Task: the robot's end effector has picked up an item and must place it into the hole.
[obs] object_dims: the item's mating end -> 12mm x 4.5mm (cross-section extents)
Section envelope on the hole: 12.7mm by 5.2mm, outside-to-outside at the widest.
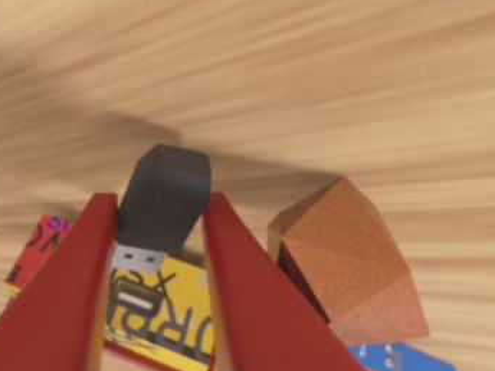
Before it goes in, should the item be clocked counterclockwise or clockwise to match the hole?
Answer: clockwise
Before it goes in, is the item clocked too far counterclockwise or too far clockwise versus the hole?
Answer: counterclockwise
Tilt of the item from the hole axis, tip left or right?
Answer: Left
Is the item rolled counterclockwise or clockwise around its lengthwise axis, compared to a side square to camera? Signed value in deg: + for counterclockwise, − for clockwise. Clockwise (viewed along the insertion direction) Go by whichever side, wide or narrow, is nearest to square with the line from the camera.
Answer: 23
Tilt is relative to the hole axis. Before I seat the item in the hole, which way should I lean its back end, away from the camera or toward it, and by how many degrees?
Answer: Toward the camera, by 7 degrees.
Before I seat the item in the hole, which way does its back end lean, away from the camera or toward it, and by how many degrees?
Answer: Away from the camera, by 7 degrees.
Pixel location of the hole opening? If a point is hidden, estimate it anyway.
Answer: x=136, y=296
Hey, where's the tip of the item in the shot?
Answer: x=132, y=262
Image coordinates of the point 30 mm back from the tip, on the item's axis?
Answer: x=172, y=182
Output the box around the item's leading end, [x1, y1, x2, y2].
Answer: [108, 250, 156, 274]
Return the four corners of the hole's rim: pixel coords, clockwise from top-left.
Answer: x=119, y=279, x=160, y=294, x=154, y=314, x=111, y=297
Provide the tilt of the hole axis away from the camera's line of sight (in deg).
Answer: 18°
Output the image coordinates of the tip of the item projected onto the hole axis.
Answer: x=132, y=262
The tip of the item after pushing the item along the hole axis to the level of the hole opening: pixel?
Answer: x=136, y=296
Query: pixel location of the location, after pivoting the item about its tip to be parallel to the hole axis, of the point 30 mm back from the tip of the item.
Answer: x=126, y=199
